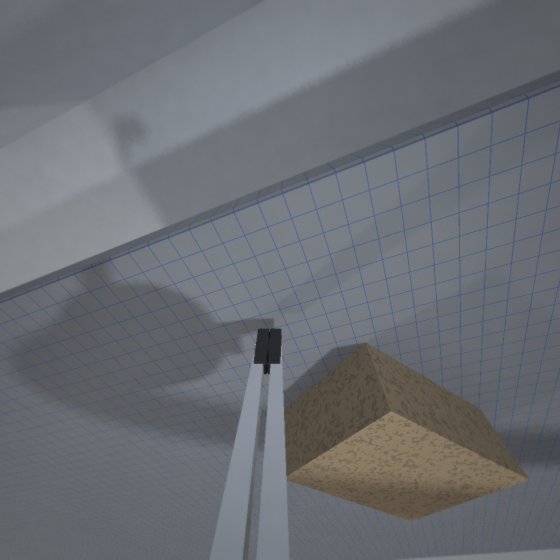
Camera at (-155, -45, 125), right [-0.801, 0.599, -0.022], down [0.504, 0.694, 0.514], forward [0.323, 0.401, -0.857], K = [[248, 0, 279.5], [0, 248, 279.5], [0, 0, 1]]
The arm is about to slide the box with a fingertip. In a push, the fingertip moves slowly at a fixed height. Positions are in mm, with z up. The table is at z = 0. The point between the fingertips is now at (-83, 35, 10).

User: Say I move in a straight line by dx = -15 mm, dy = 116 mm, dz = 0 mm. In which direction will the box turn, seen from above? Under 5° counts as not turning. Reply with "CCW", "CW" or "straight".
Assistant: straight

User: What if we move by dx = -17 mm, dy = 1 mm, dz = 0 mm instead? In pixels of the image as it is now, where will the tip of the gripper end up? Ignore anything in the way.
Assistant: (292, 321)

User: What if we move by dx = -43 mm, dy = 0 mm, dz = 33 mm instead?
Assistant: (340, 342)
